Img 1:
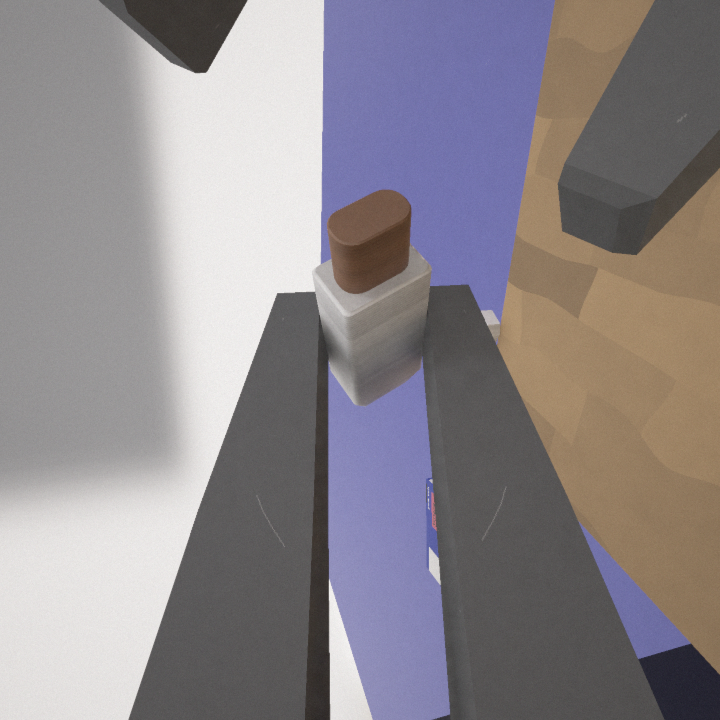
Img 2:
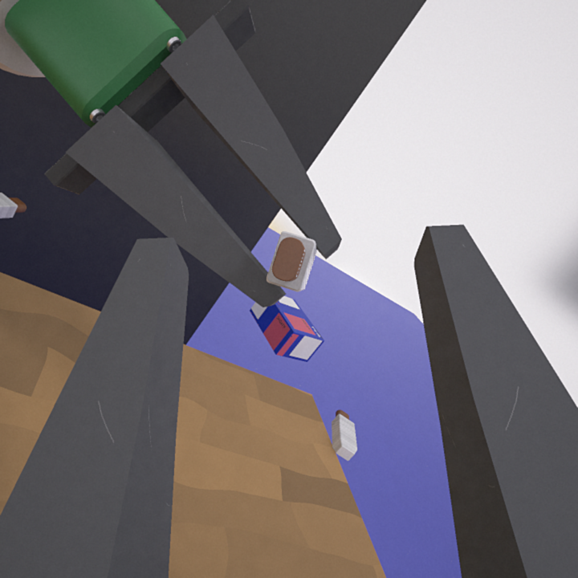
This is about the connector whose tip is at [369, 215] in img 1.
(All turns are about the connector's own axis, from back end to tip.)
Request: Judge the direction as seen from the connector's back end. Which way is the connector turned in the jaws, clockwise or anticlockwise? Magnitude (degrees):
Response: 31° clockwise

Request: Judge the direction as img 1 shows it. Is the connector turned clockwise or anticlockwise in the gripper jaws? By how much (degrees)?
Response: 31° anticlockwise
